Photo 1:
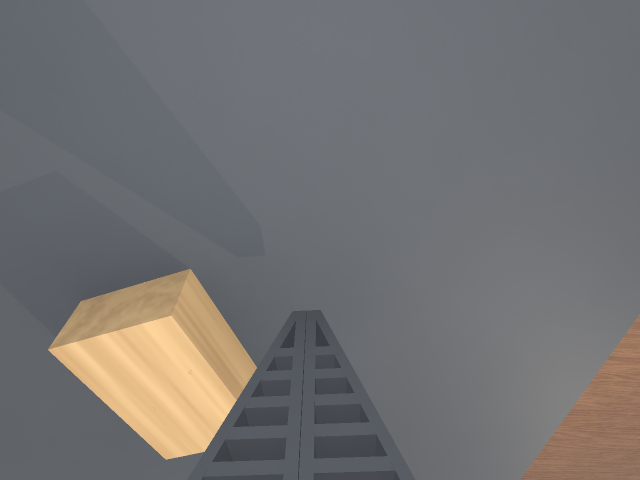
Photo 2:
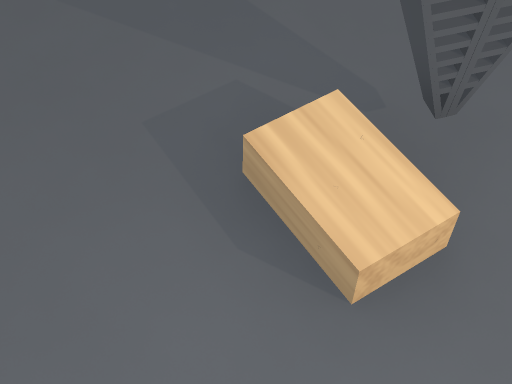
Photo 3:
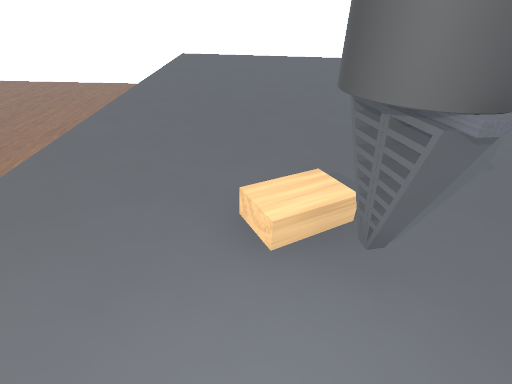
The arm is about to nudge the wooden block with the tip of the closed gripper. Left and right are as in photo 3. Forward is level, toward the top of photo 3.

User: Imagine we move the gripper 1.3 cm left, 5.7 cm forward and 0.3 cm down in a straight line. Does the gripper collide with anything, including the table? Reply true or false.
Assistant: true
